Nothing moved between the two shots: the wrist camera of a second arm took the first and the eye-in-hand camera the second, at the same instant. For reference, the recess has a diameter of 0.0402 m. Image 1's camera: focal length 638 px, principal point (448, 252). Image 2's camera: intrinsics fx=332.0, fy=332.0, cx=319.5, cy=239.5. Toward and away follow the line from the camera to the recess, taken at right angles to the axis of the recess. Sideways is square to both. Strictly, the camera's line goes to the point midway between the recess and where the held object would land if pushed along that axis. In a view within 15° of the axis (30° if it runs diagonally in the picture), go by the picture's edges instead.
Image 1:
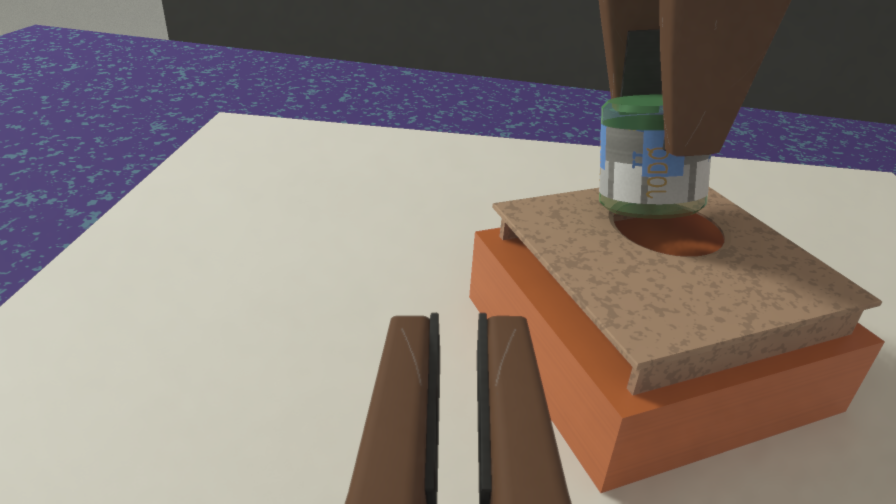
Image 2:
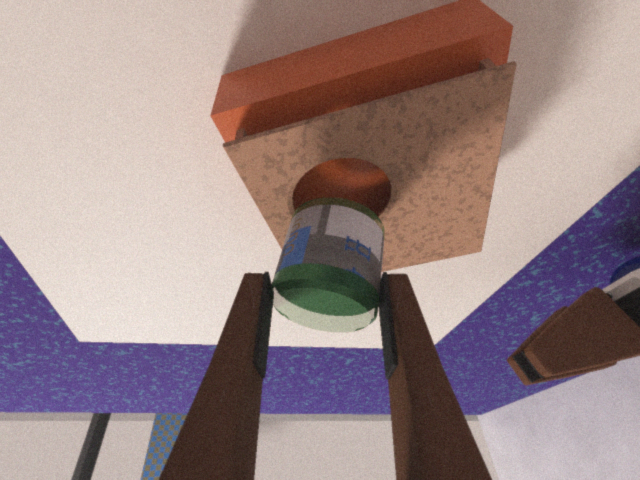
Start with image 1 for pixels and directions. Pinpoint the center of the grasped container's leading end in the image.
(651, 205)
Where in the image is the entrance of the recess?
(668, 224)
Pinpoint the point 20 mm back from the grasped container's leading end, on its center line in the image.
(654, 151)
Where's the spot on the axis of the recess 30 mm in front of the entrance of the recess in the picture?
(689, 149)
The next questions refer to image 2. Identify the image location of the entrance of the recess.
(342, 201)
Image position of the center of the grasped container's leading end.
(338, 226)
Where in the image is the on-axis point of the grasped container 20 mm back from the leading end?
(329, 267)
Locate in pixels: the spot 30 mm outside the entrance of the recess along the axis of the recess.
(352, 260)
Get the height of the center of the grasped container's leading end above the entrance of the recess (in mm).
6.8 mm
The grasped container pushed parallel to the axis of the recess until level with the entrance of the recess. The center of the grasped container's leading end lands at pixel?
(336, 214)
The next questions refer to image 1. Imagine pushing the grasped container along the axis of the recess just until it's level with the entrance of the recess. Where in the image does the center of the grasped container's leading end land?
(647, 221)
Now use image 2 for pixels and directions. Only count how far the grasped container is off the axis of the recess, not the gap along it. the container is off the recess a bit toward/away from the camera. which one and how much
away, 7.1 mm
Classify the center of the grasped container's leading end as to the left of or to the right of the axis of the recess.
Left
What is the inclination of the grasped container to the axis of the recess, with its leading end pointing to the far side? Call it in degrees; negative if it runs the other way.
-2
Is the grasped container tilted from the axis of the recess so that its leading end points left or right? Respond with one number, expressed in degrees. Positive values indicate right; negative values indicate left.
15
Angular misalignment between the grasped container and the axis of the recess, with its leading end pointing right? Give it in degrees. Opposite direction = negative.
15
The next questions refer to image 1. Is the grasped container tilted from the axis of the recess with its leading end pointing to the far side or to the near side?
Near side
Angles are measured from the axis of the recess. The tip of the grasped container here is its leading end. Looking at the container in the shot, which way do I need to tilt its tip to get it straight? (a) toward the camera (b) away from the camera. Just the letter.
b
